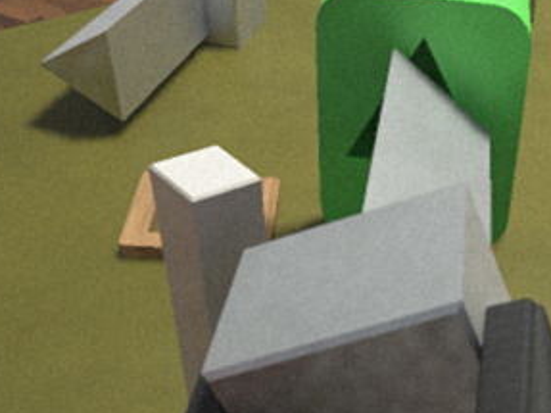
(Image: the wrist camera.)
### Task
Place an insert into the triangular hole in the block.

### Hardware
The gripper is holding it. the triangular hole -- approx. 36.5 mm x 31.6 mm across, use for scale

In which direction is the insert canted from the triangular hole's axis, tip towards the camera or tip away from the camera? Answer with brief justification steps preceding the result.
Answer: If it were straight, the insert would be seen about 25° from end-on
It's seen about 24° from end-on
Its tail end leans 25 - 24 = 1° towards the camera, so its tip points away from the camera
Answer: away

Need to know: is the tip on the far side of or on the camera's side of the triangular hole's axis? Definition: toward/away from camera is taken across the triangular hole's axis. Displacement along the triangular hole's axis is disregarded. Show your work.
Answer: Tip at (420, 117), triangular hole at (419, 124)
Gap along the axis ≈ 3.1 mm
Pushed straight in, it lands at (421, 111)
Its miss has a component of 12.9 px towards the camera
Scale that way ≈ 3.93 px/mm
Offset = 12.9 / 3.93 = 3.3 mm
Answer: camera's side

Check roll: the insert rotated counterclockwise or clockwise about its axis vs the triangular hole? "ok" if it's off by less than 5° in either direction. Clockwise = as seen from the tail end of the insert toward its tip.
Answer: counterclockwise
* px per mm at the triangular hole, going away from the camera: 3.9
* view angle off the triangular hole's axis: 26°
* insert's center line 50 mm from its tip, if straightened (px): (407, 227)
